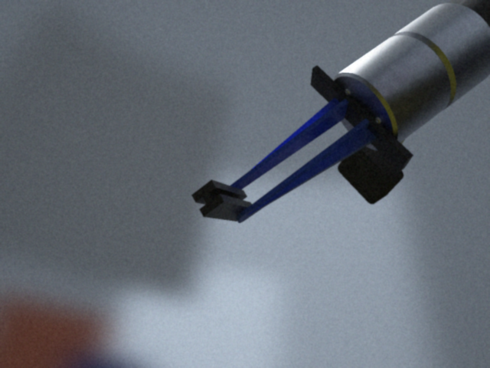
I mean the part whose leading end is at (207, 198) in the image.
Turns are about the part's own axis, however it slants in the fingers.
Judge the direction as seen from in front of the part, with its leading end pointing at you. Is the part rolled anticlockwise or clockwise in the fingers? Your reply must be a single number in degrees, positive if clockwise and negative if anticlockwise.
+8

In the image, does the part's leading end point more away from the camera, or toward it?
Toward

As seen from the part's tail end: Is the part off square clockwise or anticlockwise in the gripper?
Anticlockwise

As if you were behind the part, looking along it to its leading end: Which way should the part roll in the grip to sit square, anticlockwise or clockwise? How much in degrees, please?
8° clockwise
